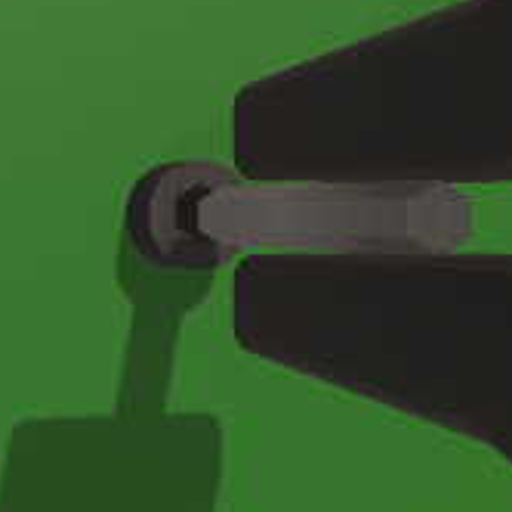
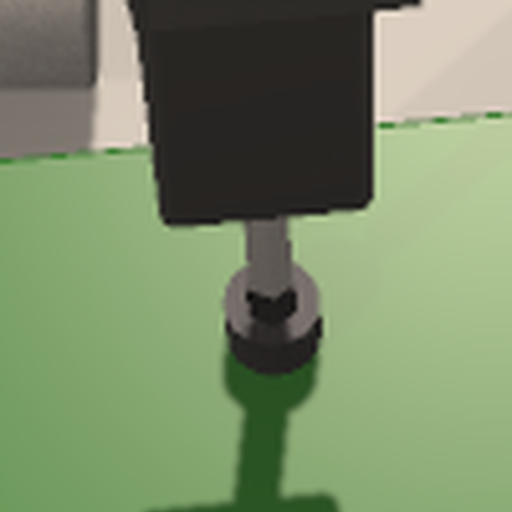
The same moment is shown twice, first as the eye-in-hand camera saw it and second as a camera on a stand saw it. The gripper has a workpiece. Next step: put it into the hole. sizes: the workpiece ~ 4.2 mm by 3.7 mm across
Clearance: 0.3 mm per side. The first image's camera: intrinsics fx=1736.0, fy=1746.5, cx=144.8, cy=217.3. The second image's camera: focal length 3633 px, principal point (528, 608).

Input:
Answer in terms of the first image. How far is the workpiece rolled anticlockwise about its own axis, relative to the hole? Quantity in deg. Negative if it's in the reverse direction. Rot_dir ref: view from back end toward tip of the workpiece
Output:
0
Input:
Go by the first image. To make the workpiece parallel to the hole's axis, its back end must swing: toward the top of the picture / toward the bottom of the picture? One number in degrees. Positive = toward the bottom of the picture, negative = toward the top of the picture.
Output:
0
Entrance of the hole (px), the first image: (201, 215)
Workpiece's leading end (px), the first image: (221, 215)
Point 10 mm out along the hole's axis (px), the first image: (248, 214)
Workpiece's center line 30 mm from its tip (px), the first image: (400, 217)
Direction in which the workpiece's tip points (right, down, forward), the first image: [-0.30, -0.01, 0.95]
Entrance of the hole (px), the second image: (271, 301)
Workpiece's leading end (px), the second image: (270, 278)
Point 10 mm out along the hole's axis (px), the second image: (268, 246)
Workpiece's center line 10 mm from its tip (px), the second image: (266, 222)
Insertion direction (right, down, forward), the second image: [-0.03, 0.38, 0.93]
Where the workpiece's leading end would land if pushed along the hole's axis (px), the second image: (272, 301)
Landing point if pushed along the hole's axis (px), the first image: (201, 215)
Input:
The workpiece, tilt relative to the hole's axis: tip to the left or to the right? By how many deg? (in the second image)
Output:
0 degrees
